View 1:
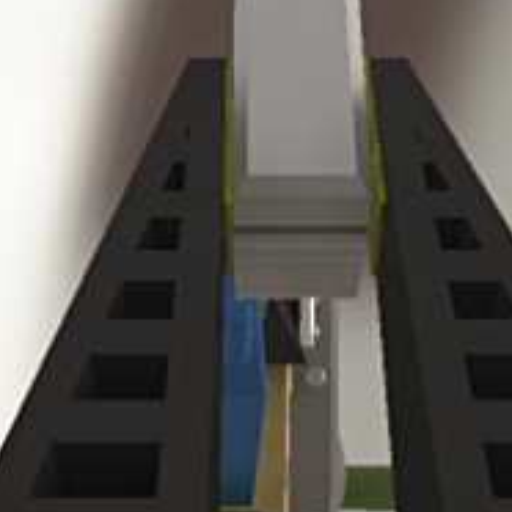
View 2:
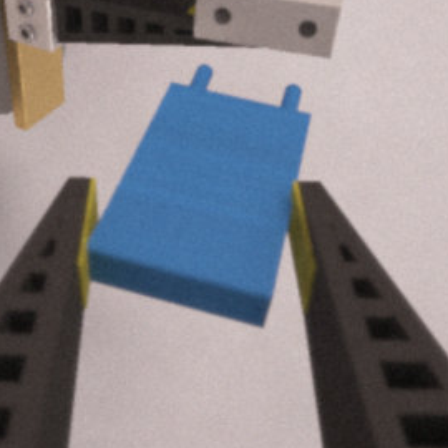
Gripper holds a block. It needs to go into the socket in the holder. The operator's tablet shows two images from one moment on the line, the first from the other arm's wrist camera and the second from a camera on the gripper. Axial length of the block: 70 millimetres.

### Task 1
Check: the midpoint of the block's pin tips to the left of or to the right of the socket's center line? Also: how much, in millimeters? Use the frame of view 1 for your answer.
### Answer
left, 7.6 mm

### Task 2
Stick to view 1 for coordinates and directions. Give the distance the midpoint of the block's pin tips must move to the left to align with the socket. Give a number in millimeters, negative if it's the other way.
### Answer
-7.6

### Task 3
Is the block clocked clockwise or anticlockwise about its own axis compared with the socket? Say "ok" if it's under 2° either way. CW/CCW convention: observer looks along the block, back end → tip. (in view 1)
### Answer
clockwise

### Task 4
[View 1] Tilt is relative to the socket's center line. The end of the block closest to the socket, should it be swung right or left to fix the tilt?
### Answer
It should be swung left.

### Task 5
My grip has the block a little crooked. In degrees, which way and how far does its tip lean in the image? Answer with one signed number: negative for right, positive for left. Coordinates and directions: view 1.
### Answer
-2.3°

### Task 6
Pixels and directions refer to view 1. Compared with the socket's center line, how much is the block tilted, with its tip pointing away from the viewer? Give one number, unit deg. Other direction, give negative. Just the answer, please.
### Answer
0.4

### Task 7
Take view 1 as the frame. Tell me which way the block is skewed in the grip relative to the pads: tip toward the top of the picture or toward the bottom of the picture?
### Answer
up
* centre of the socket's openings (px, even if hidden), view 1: (292, 172)
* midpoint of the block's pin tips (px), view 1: (233, 238)
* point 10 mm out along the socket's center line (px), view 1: (290, 213)
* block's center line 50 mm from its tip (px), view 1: (226, 387)
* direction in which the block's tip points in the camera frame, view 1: [0.04, -0.59, -0.80]
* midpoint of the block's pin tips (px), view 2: (249, 80)
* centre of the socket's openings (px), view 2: (264, 22)
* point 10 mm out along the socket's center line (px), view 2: (258, 39)
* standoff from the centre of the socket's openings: 16.3 mm
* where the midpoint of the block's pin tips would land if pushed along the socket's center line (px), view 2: (259, 50)
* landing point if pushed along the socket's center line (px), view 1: (231, 173)
